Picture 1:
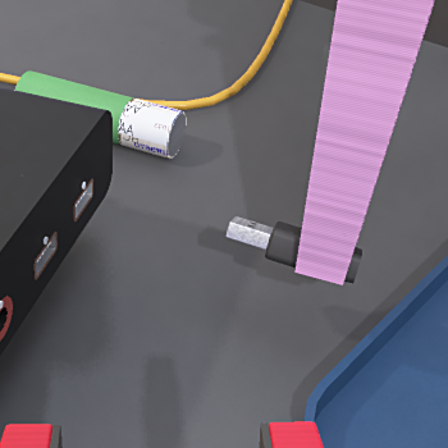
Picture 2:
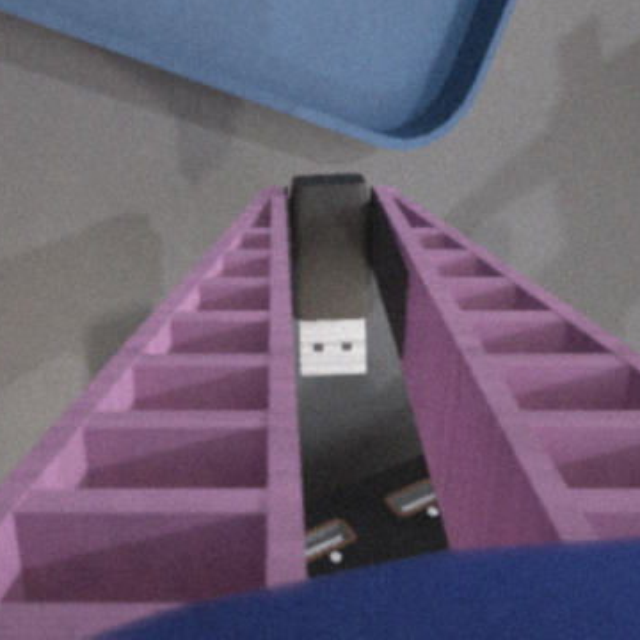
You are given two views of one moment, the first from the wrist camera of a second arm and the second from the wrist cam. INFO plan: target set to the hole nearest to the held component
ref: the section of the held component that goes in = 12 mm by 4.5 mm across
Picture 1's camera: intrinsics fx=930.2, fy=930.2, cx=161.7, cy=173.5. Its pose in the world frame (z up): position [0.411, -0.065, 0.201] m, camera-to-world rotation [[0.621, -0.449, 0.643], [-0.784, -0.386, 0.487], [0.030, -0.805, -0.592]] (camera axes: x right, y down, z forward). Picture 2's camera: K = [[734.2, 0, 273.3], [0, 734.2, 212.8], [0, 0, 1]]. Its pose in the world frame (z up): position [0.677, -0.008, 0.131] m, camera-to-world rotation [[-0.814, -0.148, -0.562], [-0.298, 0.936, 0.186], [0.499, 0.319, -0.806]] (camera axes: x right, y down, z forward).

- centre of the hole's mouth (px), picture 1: (83, 200)
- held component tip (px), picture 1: (230, 226)
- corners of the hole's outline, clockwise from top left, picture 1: (91, 181), (92, 194), (75, 219), (74, 205)
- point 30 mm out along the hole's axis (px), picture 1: (180, 223)
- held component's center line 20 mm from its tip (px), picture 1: (298, 247)
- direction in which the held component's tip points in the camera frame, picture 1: [-0.94, -0.29, 0.18]
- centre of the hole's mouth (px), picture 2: (321, 540)
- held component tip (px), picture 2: (332, 369)
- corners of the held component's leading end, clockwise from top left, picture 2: (299, 364), (362, 362), (365, 373), (300, 376)
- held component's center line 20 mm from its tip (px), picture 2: (330, 269)
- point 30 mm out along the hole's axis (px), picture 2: (326, 423)
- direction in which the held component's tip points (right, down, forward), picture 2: [0.04, 0.96, 0.28]
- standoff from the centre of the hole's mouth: 44 mm
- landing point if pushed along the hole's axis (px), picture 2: (323, 550)
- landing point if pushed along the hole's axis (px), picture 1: (85, 191)

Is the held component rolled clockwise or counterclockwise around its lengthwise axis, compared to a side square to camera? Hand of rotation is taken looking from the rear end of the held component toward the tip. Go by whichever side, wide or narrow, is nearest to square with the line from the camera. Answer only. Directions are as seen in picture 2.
counterclockwise

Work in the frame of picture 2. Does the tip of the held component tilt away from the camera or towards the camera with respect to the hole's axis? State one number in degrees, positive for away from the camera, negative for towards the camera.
-4

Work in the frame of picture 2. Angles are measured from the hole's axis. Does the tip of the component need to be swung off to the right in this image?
No.

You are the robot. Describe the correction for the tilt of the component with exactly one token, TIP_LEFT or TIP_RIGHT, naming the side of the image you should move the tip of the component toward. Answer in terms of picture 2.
TIP_LEFT

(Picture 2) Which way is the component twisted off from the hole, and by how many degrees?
Clockwise, 30°

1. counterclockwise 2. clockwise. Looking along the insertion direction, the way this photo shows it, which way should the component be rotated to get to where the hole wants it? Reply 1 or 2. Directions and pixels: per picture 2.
1

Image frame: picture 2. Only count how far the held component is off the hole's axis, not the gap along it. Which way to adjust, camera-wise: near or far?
Far.

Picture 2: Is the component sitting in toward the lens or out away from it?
in

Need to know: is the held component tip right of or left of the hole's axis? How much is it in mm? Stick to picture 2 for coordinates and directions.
0 mm
